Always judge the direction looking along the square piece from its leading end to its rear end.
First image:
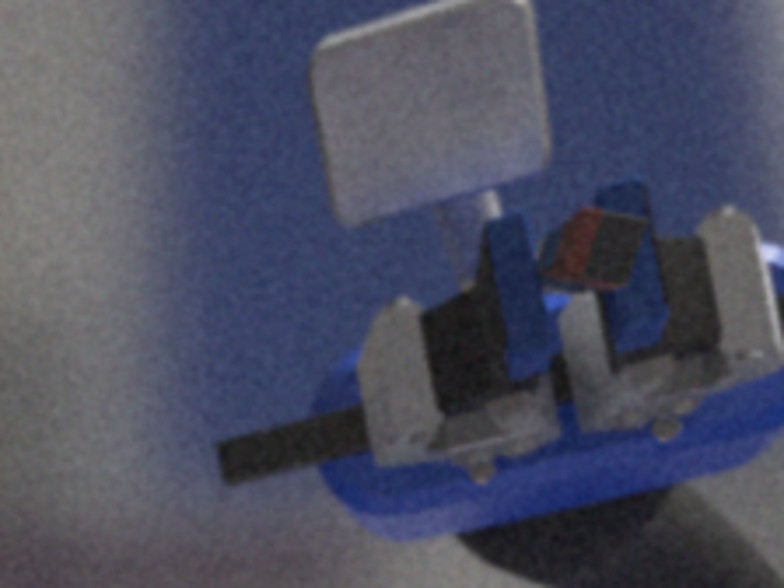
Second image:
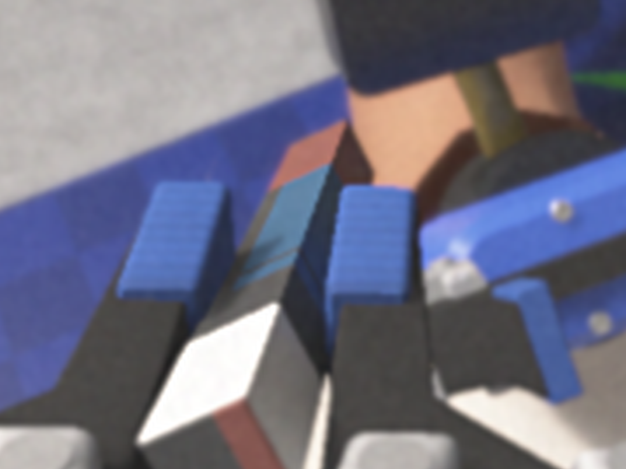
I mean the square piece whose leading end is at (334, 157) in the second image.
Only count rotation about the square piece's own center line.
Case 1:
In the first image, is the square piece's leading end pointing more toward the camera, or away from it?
toward

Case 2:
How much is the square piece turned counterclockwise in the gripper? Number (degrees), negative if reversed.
-27
